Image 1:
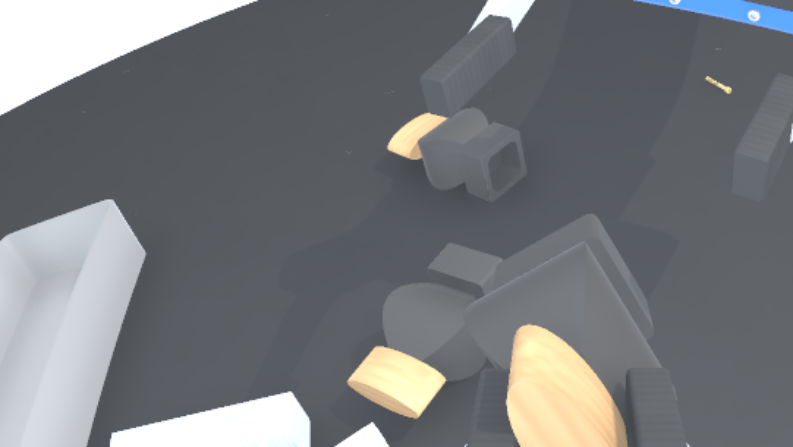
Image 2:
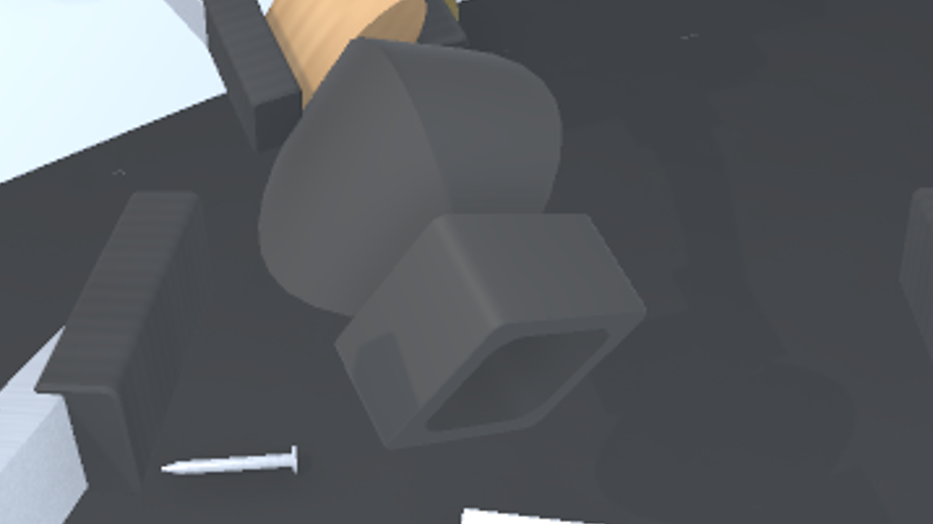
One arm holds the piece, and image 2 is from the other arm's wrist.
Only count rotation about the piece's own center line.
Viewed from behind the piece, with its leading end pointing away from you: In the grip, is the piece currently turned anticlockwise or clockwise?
Anticlockwise
